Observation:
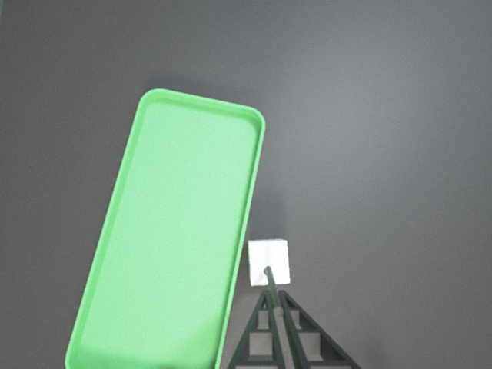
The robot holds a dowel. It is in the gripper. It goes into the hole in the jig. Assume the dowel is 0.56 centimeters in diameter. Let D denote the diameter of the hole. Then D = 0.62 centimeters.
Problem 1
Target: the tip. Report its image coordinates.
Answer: (268, 269)

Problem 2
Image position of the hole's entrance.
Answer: (267, 271)

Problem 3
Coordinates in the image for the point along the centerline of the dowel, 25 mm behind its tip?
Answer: (271, 281)

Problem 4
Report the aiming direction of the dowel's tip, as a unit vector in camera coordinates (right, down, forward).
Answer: [0.00, 0.00, 1.00]

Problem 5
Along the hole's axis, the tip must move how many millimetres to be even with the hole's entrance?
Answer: Hard to tell when looking along the axis: roughly 0 to 8 mm. A look from the side would help.

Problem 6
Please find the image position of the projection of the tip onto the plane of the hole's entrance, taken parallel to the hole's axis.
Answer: (267, 268)

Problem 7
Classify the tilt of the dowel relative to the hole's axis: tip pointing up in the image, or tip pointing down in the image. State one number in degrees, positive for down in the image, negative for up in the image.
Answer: -9

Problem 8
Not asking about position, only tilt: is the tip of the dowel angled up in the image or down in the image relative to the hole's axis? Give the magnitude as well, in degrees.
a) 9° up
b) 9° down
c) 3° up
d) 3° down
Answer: a

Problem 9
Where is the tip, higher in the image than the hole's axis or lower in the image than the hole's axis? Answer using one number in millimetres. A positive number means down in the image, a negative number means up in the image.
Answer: -2.2

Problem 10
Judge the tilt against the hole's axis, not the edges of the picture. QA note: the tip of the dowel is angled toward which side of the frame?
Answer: Right

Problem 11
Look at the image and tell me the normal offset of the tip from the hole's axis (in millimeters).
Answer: 2.3 mm
